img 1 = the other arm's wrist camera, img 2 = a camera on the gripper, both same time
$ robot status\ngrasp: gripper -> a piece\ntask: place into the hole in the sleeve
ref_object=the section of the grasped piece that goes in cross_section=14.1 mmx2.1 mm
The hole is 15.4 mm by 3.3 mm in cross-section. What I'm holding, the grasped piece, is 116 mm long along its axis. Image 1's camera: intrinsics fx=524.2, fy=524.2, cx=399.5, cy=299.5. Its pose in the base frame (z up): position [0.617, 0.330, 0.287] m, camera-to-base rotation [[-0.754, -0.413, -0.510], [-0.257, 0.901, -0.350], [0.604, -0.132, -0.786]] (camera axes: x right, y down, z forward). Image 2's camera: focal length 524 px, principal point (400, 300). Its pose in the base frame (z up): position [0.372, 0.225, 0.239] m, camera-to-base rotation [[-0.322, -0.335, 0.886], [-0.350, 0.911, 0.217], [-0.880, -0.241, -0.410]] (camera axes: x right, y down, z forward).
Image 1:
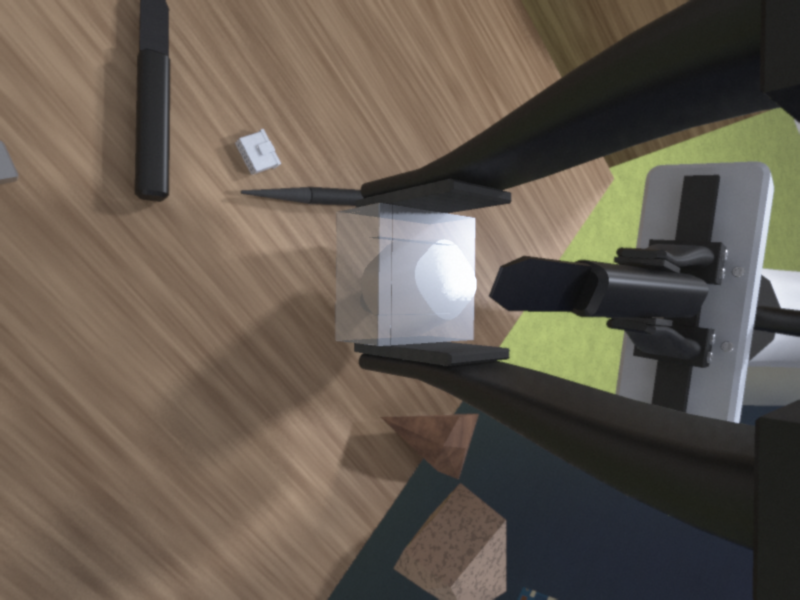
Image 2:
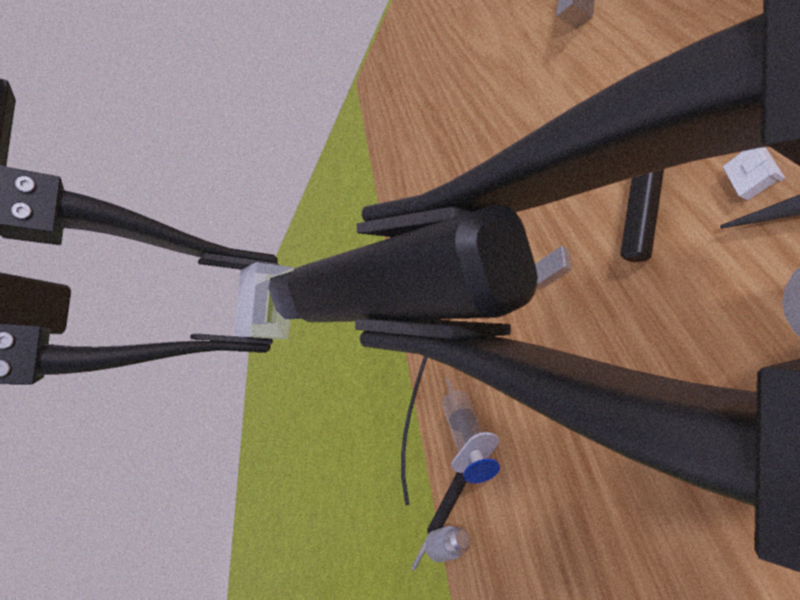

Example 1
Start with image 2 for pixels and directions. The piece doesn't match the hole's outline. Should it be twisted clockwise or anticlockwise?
clockwise

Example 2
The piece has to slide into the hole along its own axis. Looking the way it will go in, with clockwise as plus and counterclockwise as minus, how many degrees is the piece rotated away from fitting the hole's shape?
-25.0°

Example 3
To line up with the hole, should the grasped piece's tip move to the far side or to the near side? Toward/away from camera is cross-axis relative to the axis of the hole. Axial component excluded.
far side

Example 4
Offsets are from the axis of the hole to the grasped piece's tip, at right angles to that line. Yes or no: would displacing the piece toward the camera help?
No

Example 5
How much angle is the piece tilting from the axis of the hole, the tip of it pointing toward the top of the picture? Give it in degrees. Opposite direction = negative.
1.1

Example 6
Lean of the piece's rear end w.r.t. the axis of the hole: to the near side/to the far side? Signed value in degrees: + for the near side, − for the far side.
-0.2

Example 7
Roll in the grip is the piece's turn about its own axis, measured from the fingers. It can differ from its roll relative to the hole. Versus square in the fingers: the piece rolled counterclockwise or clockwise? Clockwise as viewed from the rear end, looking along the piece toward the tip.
counterclockwise
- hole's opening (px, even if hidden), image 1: (451, 279)
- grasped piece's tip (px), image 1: (495, 282)
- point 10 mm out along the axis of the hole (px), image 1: (481, 280)
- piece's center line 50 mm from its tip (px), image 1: (601, 289)
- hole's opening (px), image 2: (273, 301)
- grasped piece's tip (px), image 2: (273, 298)
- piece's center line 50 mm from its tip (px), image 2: (330, 289)
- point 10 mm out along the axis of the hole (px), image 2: (281, 299)
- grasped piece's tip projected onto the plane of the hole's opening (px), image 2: (264, 301)
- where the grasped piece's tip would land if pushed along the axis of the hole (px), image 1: (461, 280)
